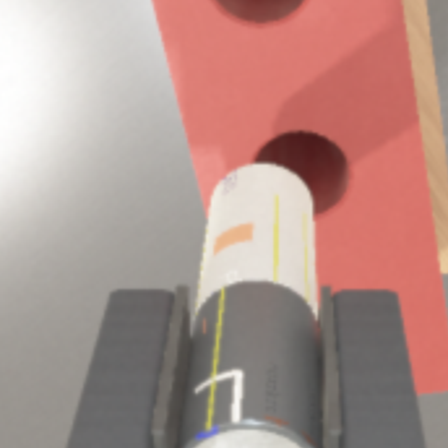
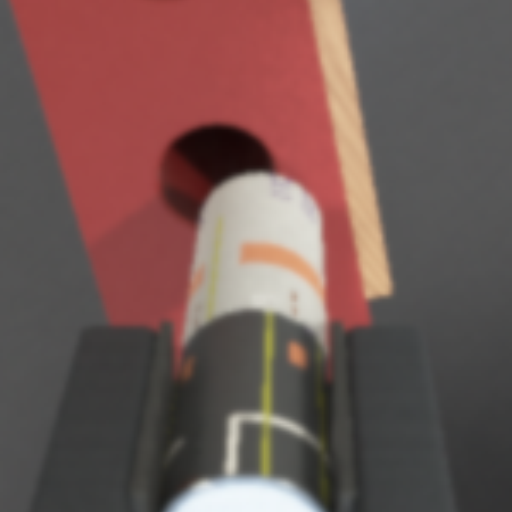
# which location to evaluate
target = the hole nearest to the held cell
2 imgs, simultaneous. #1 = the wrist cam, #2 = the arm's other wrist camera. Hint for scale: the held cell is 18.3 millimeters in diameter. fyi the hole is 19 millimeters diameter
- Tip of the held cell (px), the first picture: (261, 208)
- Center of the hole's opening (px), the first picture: (300, 176)
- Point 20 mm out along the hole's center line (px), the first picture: (297, 231)
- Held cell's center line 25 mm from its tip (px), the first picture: (257, 288)
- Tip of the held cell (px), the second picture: (260, 225)
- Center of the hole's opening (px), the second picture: (217, 179)
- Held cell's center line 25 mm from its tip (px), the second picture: (256, 319)
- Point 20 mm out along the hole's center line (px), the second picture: (216, 240)
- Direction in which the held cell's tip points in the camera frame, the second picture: [0.00, -0.43, 0.90]
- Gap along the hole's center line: 0.0141 m
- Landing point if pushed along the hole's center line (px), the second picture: (258, 183)
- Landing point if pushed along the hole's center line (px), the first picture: (266, 171)

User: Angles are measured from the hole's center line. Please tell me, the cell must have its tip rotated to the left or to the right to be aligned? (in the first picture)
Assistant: To the right.

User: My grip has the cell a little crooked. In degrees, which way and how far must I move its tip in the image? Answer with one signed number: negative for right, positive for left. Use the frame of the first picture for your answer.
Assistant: -3°

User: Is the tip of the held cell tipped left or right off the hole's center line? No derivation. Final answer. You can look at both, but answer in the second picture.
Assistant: Right

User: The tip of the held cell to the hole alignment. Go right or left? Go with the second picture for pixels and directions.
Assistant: Left

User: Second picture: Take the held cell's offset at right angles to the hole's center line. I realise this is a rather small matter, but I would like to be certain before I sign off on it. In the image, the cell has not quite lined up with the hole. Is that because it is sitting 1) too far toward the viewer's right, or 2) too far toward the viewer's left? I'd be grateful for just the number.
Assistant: 1
